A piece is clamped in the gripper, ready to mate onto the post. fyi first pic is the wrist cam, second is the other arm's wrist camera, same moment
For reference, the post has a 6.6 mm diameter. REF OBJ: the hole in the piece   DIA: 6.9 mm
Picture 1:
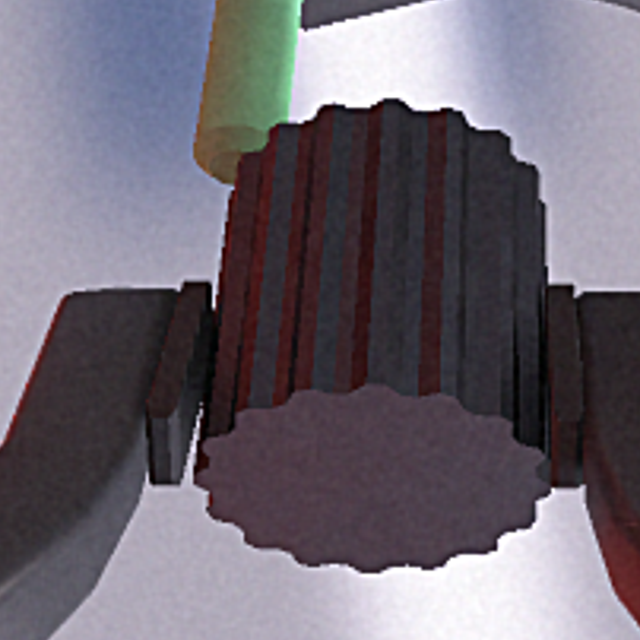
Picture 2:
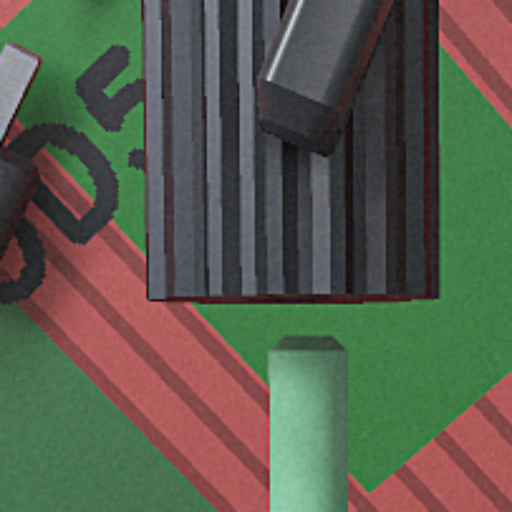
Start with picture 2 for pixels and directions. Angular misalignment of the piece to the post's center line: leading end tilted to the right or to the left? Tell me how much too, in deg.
right, 1°
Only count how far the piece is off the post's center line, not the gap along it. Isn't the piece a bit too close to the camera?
Yes
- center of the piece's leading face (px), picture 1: x=388, y=202
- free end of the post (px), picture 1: x=237, y=168
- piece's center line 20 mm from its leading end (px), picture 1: x=374, y=451
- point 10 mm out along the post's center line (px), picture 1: x=222, y=282
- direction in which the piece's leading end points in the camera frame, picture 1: [0.00, -0.69, 0.72]
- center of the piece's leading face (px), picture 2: x=293, y=299
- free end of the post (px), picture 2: x=308, y=335
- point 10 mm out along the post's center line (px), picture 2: x=308, y=214
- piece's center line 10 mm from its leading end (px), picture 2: x=292, y=166
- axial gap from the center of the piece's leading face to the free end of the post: 2.6 mm
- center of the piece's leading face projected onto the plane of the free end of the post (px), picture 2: x=293, y=333
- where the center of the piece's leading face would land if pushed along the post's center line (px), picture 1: x=389, y=174
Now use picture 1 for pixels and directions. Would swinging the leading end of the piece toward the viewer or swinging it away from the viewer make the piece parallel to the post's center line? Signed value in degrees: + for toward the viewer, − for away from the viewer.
-1
